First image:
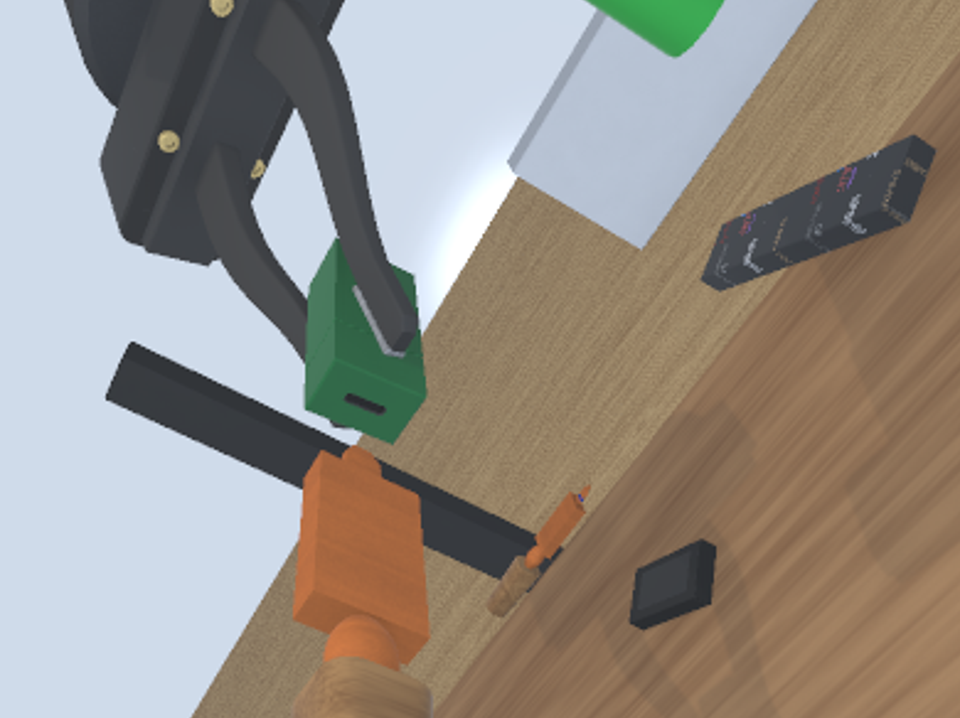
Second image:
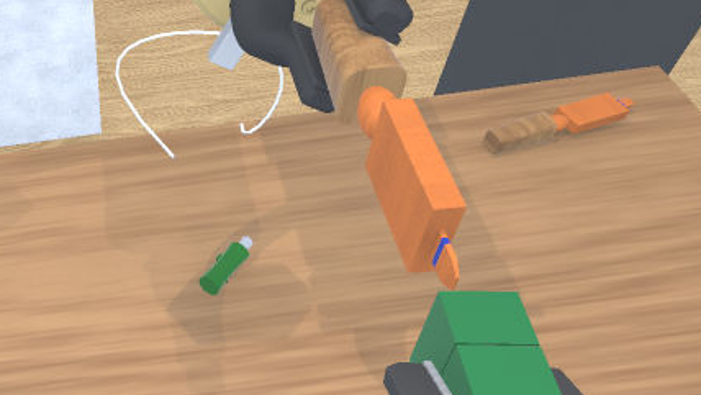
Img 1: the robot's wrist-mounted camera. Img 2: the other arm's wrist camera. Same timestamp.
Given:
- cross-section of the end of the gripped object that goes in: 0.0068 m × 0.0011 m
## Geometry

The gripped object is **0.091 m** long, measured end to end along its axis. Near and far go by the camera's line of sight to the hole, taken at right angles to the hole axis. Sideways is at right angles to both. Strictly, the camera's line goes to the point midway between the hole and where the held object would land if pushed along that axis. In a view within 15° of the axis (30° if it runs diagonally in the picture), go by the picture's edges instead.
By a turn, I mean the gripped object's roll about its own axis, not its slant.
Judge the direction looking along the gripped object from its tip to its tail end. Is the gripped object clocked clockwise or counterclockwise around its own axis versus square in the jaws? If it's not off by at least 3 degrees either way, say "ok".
counterclockwise

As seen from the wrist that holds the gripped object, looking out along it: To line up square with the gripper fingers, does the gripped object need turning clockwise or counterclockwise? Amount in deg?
29 degrees counterclockwise

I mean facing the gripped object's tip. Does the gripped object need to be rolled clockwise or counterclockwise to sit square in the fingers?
clockwise

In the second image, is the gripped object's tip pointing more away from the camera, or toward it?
toward

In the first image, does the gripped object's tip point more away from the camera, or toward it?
away
